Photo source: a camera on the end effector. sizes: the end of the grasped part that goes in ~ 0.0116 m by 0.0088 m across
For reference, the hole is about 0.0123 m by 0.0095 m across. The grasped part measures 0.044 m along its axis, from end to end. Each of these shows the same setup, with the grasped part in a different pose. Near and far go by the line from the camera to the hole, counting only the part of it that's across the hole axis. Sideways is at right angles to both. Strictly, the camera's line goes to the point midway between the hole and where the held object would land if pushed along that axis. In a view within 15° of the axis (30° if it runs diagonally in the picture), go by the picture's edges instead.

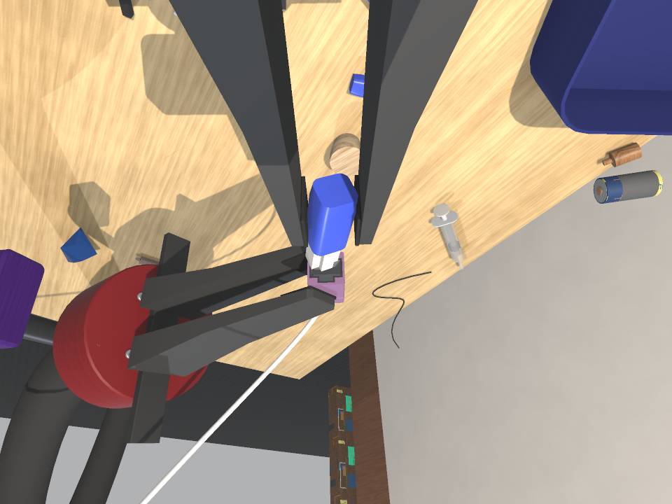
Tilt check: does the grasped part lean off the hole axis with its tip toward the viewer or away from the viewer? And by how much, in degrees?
toward, 3 degrees
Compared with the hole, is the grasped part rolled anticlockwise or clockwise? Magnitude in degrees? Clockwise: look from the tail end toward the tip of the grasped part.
anticlockwise, 22 degrees
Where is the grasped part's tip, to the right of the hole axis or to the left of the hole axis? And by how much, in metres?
left, 0.002 m
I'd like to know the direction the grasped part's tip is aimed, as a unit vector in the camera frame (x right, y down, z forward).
[-0.13, 0.50, 0.86]

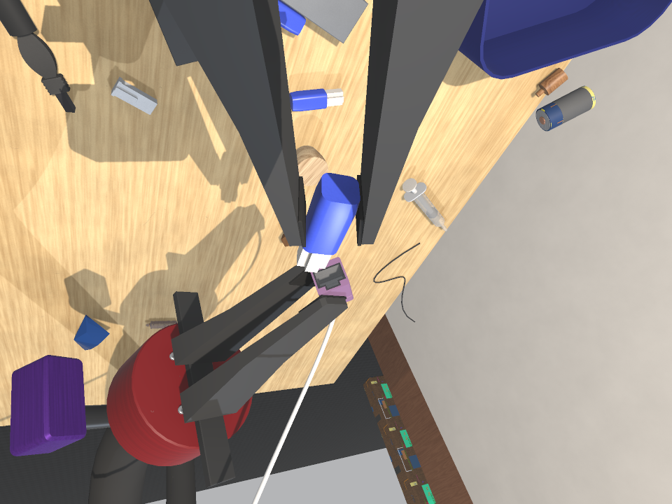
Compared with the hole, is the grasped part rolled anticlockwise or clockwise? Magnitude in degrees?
clockwise, 18 degrees
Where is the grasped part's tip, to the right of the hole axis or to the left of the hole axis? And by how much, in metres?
left, 0.005 m
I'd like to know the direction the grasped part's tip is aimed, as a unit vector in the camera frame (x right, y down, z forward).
[-0.27, 0.53, 0.80]

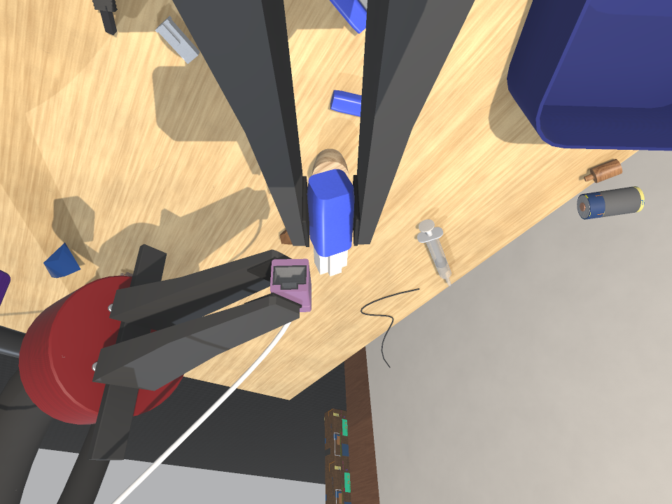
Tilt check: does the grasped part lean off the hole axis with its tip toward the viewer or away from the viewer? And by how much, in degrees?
toward, 7 degrees
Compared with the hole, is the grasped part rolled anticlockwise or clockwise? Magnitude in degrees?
anticlockwise, 21 degrees
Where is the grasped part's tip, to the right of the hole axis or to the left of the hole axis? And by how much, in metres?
right, 0.017 m
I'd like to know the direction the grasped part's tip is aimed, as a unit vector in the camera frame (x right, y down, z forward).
[-0.01, 0.60, 0.80]
